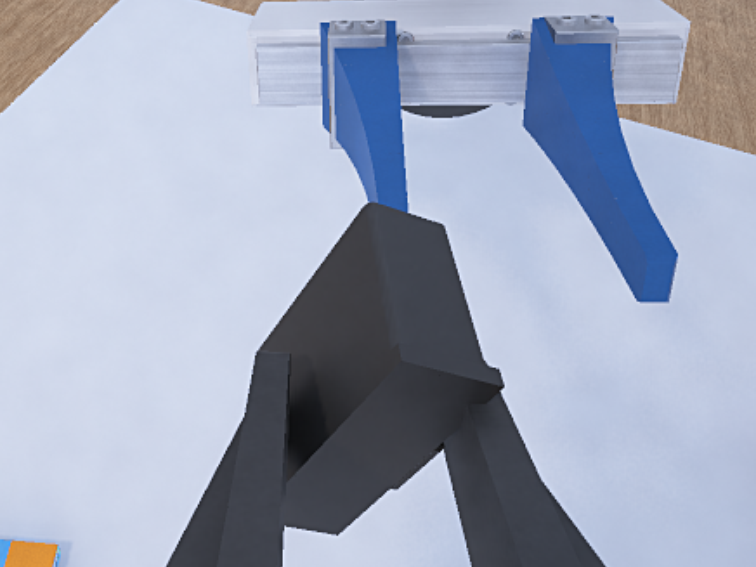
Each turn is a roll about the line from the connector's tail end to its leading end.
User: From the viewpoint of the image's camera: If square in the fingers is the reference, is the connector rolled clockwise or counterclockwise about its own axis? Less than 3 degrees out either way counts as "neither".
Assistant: Clockwise
